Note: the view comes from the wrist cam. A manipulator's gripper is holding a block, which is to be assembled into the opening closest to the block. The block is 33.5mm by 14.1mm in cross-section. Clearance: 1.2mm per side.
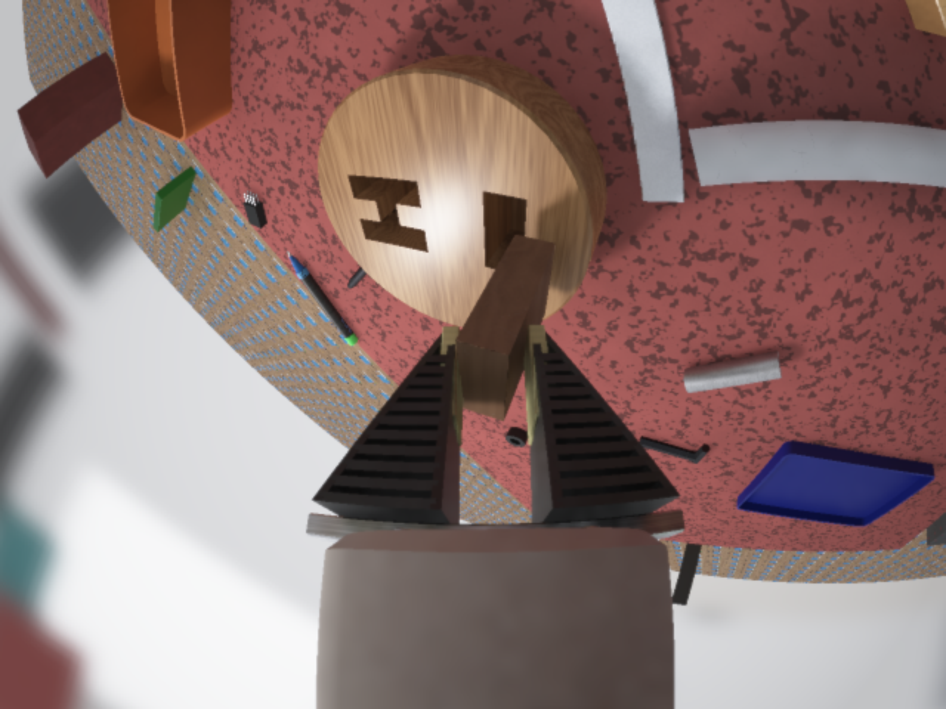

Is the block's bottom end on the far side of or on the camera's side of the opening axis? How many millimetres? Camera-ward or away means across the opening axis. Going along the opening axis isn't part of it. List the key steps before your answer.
Tip at (531, 276), opening at (504, 236)
Gap along the axis ≈ 8.0 mm
Pushed straight in, it lands at (538, 263)
Its miss has a component of 6.4 px away from the camera
Scale that way ≈ 1.98 px/mm
Offset = 6.4 / 1.98 = 3.2 mm
Final answer: 3.2 mm to the far side
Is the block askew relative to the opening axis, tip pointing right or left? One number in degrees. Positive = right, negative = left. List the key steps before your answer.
Tip at (531, 276)
50 mm back along its center line: (483, 382)
If it were straight, that would be at (475, 383)
The difference has a component of 6.0 px right
At about 3.48 px/mm, that's 6.0 / 3.48 = 1.7 mm
Its rear end leans asin(1.7 / 50) = 2° that way, so its tip points left
Final answer: -2
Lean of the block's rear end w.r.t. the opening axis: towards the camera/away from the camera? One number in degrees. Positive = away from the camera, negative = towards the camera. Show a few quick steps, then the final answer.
Tip at (531, 276)
50 mm back along its center line: (483, 382)
If it were straight, that would be at (475, 383)
The difference has a component of 4.8 px towards the camera
At about 1.69 px/mm, that's 4.8 / 1.69 = 2.8 mm
Its rear end leans asin(2.8 / 50) = 3° that way, so its tip points away from the camera
Final answer: -3
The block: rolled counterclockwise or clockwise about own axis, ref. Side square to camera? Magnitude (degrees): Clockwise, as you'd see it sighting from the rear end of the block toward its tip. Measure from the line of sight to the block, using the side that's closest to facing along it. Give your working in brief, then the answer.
Across its tip, its midline runs from (513, 271) to (550, 280)
Square to the camera, that would run from (514, 268) to (549, 284)
So it's rolled about 14° counterclockwise
Final answer: 14 degrees counterclockwise
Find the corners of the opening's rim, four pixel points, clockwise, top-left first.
(482, 190), (526, 199), (522, 276), (485, 266)
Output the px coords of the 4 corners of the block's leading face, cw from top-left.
(515, 234), (555, 243), (545, 313), (511, 304)
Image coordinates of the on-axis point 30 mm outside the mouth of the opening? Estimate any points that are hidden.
(470, 285)
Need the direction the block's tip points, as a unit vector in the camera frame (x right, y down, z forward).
[0.37, -0.74, 0.56]
